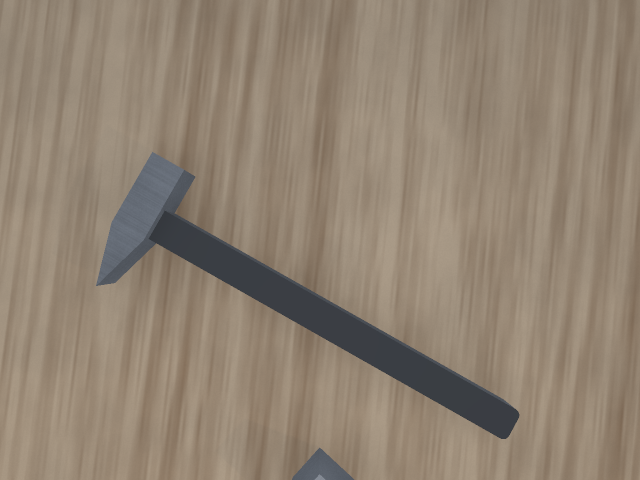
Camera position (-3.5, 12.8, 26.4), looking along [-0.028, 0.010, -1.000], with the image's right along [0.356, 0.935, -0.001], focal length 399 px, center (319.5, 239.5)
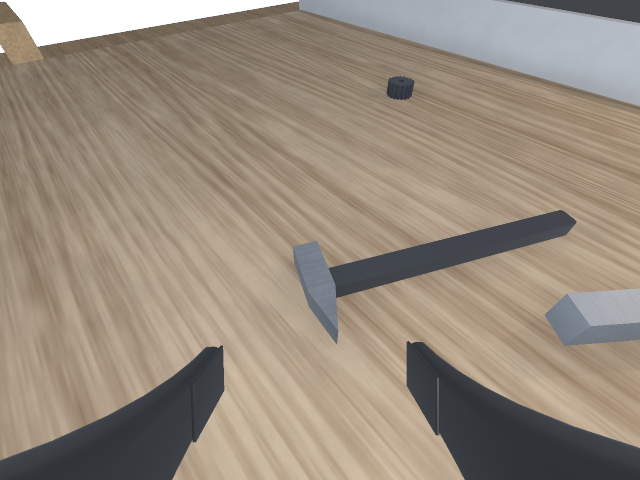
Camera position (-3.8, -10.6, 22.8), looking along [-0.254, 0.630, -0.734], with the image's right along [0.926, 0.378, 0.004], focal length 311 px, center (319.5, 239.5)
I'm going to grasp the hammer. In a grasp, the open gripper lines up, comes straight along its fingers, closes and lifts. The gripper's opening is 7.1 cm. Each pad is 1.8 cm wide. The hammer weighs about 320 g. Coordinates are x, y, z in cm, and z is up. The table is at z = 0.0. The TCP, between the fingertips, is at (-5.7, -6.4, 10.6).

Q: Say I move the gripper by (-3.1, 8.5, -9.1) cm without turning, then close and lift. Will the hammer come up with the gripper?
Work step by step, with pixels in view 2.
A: Open fingertips: (277, 296) and (365, 294)
Their height above the table: 1.4 cm
Way in: clear.
The fingers overlap it by 2.0 cm from their tips.
Width at the pads: 2.3 cm
Once gripped, the pads press on it about 10° from head-on.
Weight: about 320 g
Center of mass: (341, 276)
The pads can hold that.
Answer: Yes

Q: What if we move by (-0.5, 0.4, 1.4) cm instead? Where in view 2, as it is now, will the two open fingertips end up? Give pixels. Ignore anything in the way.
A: (208, 337) and (401, 333)

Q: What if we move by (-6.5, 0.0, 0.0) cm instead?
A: (98, 310) and (259, 307)

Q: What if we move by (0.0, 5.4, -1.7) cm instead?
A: (288, 286) and (419, 284)

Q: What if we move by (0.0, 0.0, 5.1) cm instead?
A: (181, 296) and (445, 291)

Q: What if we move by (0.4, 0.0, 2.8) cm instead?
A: (214, 339) and (435, 334)

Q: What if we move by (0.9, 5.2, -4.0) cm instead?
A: (304, 316) and (426, 314)

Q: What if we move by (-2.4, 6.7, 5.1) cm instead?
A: (240, 151) and (407, 149)

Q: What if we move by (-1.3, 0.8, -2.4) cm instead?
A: (220, 361) and (371, 357)
